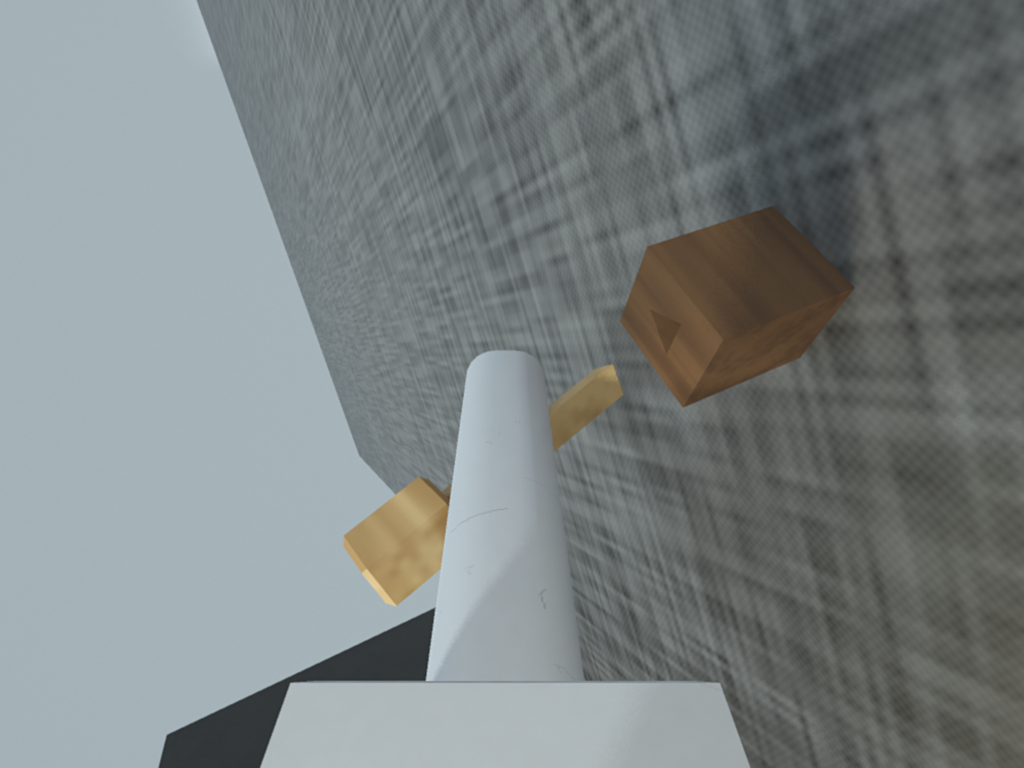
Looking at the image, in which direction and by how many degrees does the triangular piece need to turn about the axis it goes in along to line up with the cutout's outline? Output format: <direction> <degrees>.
clockwise 30
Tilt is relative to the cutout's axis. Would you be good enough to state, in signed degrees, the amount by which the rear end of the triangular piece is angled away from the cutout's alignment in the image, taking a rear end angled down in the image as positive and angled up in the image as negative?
+16°
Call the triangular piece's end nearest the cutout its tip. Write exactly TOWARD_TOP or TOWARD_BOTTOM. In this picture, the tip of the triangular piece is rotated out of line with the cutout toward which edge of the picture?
TOWARD_TOP
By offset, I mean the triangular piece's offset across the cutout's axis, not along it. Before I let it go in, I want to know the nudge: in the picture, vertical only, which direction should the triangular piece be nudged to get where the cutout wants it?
Up
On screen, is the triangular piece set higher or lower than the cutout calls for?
lower
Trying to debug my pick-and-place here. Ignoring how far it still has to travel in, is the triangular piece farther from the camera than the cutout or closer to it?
Farther
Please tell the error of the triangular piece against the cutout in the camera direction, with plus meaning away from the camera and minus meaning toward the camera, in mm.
+13.8 mm
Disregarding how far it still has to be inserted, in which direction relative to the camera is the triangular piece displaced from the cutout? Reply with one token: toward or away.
away
